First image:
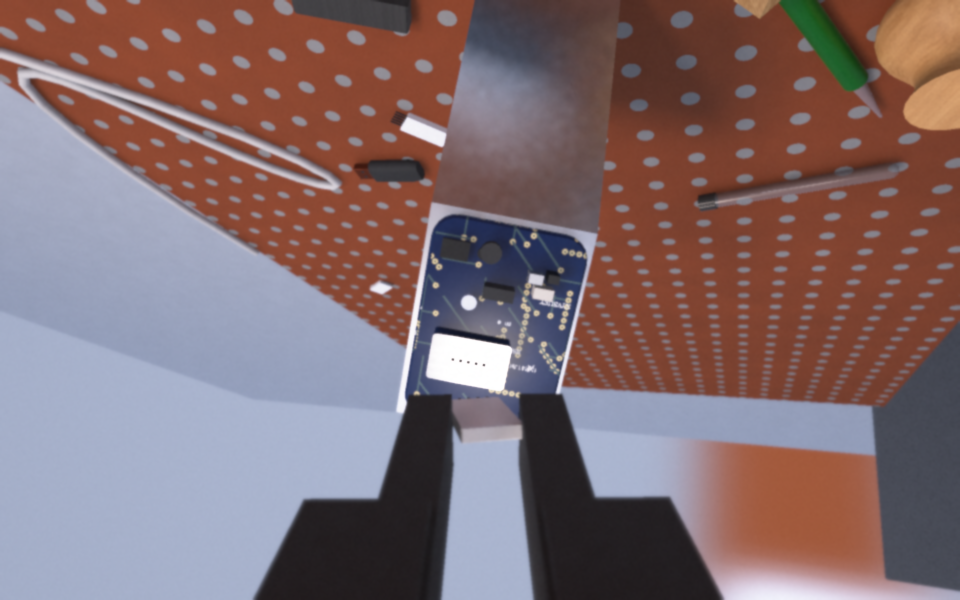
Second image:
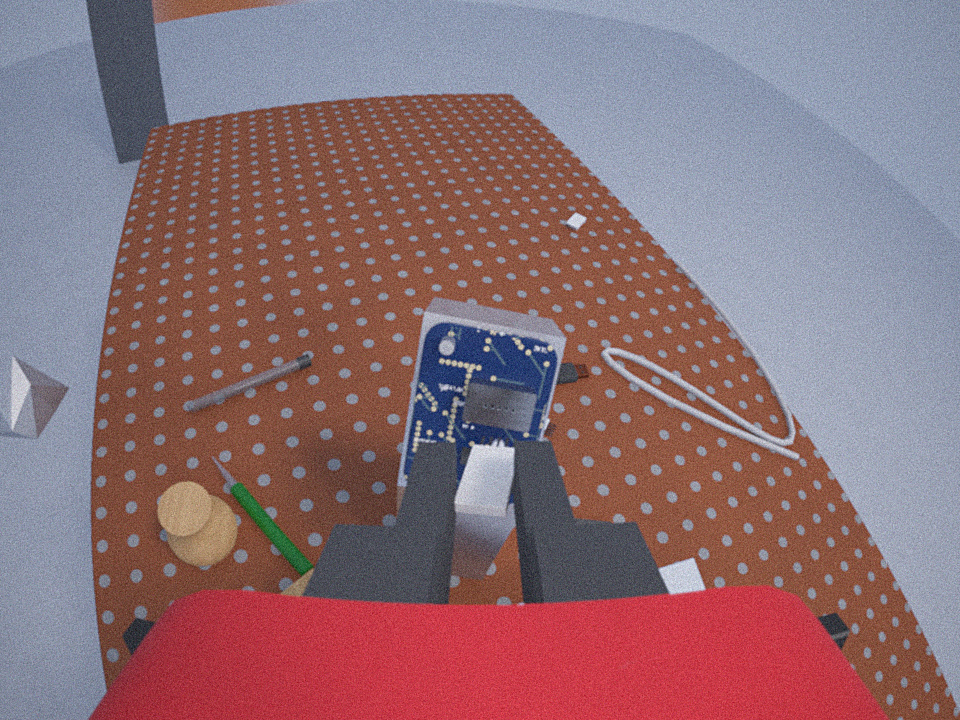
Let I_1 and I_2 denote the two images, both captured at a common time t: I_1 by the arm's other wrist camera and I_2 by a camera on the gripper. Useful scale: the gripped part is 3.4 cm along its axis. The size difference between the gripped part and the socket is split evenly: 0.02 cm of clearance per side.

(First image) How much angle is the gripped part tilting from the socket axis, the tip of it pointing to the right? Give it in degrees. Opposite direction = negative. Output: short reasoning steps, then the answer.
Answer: Tip at [468, 398]
30 mm back along its center line: [488, 428]
If it were straight, that would be at [465, 453]
The difference has a component of 21.9 px to the right
At about 4.43 px/mm, that's 21.9 / 4.43 = 4.9 mm
Its back end leans asin(4.9 / 30) = 9° that way, so its tip points to the left
Answer: -9

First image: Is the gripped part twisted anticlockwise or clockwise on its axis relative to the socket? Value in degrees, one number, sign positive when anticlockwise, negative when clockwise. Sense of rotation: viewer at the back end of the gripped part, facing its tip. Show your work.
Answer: Across its tip, its midline runs from [448, 400] to [488, 397]
Matched to the socket, that would run from [449, 396] to [487, 401]
So it's rolled about 11° anticlockwise
Answer: +11

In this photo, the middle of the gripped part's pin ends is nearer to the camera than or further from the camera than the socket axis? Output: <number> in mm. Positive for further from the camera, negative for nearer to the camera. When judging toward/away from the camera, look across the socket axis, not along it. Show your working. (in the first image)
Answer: The first image: tip at [468, 398], socket at [468, 362]
The second image: tip at [499, 438], socket at [499, 408]
Let g be the gap along the axis, d the offset away from the first image's camera, and s the offset to the right in the first image
s ≈ 0.7 mm
In the first image it looks 10.0 mm out along the axis: 0.35 g + 0.94 d - 0.01 s = 10.0
In the second image it looks 9.5 mm out along the axis: 0.34 g - 0.93 d - 0.15 s = 9.5
Solving: g = 28.4 mm, d = 0.1 mm
Answer: +0.1

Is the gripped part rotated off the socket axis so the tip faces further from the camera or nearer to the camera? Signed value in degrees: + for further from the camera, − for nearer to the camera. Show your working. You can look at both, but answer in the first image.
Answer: Tip at [468, 398]
30 mm back along its center line: [488, 428]
If it were straight, that would be at [465, 453]
The difference has a component of 24.6 px nearer to the camera
At about 4.02 px/mm, that's 24.6 / 4.02 = 6.1 mm
Its back end leans asin(6.1 / 30) = 12° that way, so its tip points further from the camera
Answer: +12
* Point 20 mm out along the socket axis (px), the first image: [466, 386]
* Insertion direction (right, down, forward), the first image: [0.01, -0.25, 0.97]
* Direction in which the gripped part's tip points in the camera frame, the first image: [-0.17, -0.06, 0.98]
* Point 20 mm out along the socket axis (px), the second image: [501, 428]
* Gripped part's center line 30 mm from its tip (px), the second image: [482, 499]
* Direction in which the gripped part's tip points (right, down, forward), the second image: [0.18, -0.43, 0.88]
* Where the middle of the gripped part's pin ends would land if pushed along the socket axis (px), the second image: [497, 407]
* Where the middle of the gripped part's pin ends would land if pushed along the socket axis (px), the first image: [470, 362]

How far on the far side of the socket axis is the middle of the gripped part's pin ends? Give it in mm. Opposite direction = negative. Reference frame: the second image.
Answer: -0.2
